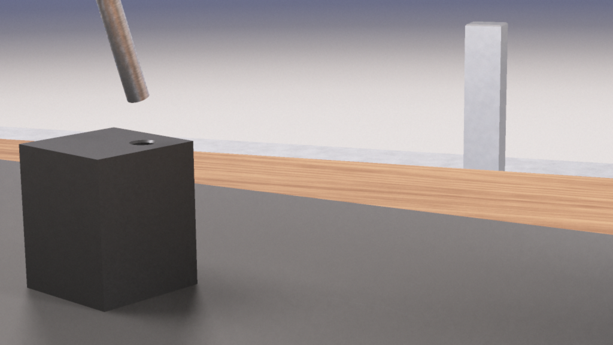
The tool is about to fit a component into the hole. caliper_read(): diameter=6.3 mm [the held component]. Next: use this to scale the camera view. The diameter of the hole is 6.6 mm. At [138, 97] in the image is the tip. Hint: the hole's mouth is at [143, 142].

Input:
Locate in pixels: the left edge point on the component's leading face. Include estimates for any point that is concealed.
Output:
[127, 100]
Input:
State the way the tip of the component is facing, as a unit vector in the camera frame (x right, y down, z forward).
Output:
[0.22, 0.87, 0.44]
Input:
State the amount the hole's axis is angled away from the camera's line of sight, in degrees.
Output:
79°
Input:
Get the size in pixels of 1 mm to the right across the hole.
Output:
3.6
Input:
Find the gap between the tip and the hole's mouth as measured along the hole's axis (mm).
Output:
12.6 mm
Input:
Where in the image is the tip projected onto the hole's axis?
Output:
[141, 97]
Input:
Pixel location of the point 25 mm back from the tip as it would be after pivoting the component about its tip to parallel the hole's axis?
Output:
[134, 6]
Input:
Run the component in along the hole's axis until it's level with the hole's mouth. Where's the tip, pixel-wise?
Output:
[140, 142]
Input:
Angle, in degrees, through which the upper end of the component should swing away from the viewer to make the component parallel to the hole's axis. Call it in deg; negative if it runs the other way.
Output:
13
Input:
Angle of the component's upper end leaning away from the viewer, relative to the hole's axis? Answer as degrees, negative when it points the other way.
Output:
-13
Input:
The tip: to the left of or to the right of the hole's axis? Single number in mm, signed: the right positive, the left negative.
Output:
-0.8
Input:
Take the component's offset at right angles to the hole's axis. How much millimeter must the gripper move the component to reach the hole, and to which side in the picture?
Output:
0.8 mm to the right
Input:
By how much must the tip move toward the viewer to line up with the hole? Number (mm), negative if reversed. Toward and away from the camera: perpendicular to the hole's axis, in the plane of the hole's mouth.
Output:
-0.4
